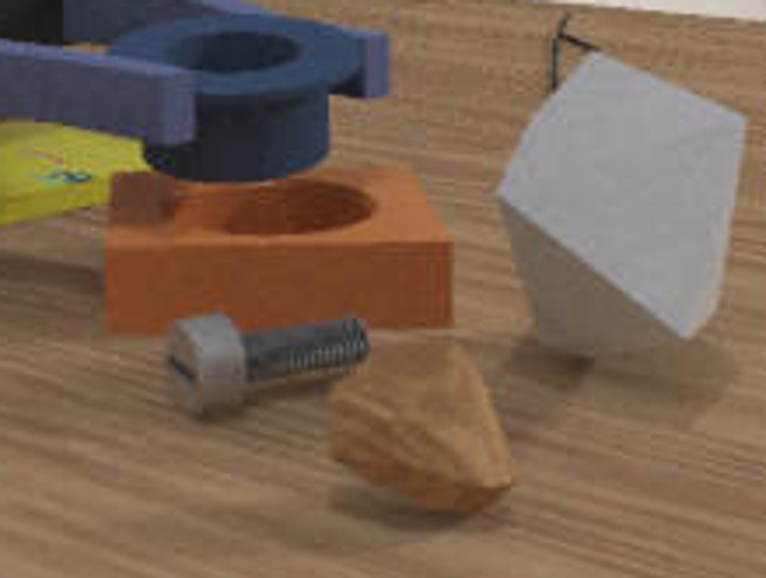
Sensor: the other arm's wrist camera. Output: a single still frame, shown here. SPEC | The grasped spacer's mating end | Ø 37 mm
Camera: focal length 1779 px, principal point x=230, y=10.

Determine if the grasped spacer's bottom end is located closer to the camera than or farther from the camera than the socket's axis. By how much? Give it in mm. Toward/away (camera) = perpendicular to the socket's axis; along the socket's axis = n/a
Hard to tell from this view: somewhere between 4.0 mm farther and 16.0 mm farther. I'd look again from closer, or from another side.
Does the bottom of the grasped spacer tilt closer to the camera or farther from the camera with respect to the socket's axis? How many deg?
8° farther
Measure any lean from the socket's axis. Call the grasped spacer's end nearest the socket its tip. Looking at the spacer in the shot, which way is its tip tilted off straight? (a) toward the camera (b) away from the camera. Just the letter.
b
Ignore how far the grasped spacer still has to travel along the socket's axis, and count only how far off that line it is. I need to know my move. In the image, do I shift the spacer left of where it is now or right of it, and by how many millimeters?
Right of it, 6.0 mm
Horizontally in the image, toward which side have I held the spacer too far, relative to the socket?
The left.
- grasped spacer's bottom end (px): x=235, y=148
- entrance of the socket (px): x=266, y=204
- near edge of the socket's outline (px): x=267, y=233
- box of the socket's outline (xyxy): [164, 179, 370, 233]
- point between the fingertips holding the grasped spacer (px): x=284, y=86
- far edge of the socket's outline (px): x=266, y=179
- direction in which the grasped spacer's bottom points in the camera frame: [0.03, 0.96, 0.28]
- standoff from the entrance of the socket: 9.7 mm
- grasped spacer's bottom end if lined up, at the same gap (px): x=266, y=155
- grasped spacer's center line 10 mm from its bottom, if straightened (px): x=235, y=98
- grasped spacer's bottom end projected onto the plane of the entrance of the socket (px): x=236, y=196
